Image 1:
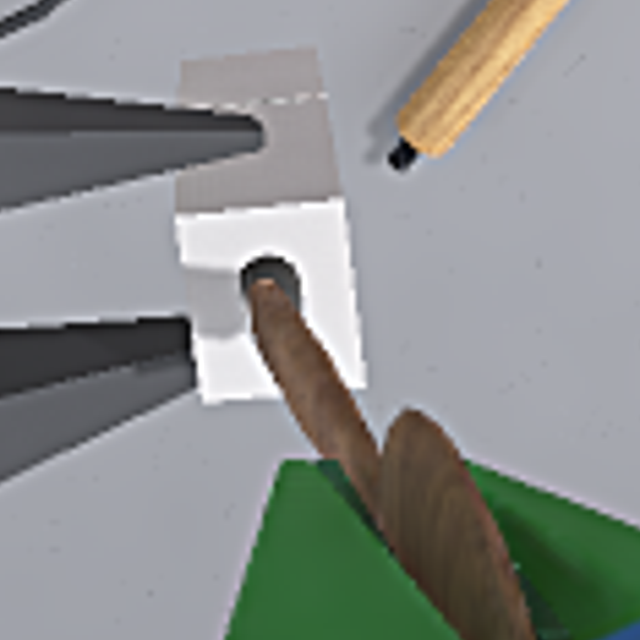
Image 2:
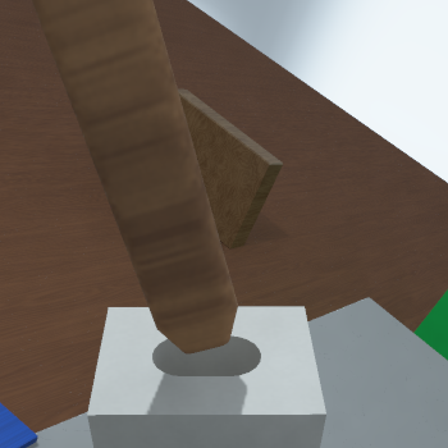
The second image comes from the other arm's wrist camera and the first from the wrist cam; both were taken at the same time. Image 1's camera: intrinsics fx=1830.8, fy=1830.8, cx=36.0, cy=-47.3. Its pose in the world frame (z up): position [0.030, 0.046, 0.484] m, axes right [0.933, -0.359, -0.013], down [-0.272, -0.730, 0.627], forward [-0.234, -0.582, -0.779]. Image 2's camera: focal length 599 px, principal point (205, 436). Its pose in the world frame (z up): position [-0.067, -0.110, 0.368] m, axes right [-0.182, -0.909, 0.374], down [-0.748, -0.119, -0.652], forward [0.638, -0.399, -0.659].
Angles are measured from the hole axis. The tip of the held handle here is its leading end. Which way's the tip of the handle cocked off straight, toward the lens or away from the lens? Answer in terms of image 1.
Away
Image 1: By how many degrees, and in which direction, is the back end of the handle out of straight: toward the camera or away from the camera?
17°, toward the camera
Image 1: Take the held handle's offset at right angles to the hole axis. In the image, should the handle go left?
No
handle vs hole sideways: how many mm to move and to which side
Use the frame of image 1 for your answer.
0.9 mm, right
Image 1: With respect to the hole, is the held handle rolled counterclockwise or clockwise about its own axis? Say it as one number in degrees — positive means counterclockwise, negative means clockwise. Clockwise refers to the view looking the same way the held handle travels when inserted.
0
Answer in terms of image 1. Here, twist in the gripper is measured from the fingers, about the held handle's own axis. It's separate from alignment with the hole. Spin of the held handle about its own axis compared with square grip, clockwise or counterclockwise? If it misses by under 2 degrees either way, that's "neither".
Counterclockwise
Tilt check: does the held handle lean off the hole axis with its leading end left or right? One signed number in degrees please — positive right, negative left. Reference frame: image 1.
-6
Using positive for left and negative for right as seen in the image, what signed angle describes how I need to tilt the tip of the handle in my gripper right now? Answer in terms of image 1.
-6°
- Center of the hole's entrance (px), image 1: (271, 303)
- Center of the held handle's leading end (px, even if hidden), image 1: (264, 312)
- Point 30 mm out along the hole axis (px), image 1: (280, 424)
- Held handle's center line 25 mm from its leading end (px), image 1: (291, 354)
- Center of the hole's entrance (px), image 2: (206, 355)
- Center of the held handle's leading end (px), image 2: (206, 344)
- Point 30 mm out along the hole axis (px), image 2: (205, 96)
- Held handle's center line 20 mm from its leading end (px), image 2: (152, 181)
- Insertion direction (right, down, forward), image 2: [0.00, 0.70, 0.72]
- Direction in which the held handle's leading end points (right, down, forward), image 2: [0.28, 0.75, 0.60]
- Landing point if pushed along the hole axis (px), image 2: (206, 359)
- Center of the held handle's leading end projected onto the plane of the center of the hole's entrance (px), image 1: (264, 303)
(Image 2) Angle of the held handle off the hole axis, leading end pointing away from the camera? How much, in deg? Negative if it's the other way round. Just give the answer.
-7
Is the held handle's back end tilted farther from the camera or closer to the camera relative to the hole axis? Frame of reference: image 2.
Farther
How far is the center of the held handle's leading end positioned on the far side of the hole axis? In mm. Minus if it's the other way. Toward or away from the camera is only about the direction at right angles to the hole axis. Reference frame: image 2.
-0.9
